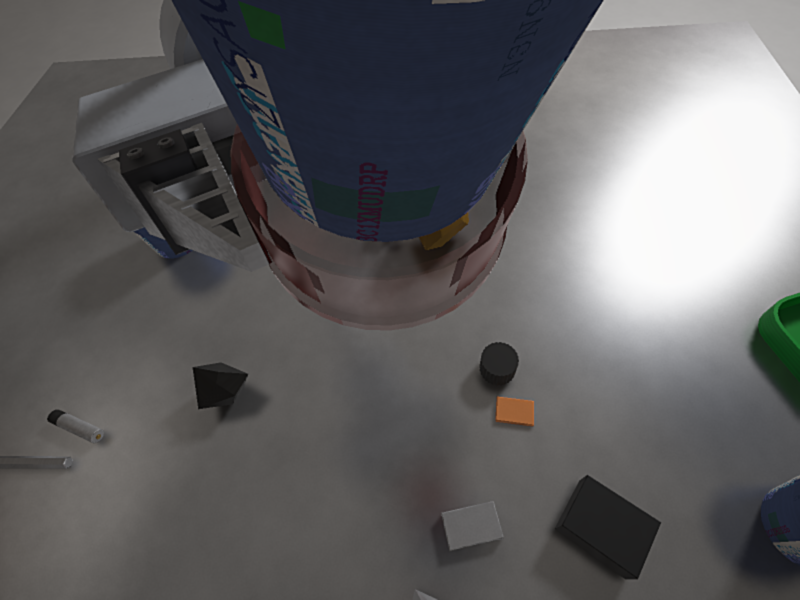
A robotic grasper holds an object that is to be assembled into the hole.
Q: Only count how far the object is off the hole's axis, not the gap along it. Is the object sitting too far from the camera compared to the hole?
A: No

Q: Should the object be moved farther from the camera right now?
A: Yes

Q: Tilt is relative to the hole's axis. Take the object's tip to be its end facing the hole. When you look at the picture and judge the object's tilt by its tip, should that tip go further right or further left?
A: The tip should go further right.

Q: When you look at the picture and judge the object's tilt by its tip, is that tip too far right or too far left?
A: The tip is too far left.

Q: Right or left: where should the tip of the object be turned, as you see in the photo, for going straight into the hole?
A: right
